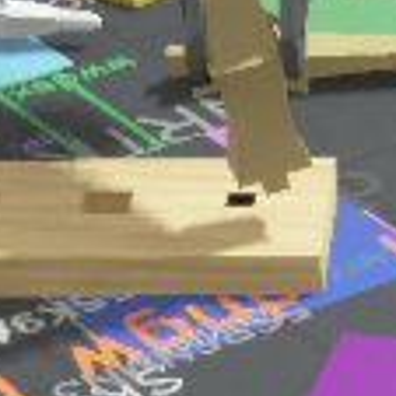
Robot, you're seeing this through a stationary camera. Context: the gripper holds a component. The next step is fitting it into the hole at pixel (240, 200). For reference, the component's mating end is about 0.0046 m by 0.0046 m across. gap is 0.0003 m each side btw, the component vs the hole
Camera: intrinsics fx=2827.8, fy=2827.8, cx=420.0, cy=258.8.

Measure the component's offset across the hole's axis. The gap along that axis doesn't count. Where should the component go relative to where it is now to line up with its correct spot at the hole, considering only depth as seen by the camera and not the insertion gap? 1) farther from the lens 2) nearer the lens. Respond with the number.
1

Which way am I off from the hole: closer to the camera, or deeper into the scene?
Closer to the camera.

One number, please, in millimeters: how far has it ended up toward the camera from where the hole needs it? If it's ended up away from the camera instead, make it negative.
+7 mm

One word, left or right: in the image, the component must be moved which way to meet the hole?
left

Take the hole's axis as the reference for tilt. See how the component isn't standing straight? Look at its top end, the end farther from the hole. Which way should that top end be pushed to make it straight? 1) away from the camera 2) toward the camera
1

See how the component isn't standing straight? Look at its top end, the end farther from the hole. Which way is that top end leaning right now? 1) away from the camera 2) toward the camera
2

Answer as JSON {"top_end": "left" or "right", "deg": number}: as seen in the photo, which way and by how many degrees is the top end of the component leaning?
{"top_end": "left", "deg": 8.4}

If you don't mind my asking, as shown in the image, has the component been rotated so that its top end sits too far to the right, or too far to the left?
Its top end sits 8.4° too far to the left.
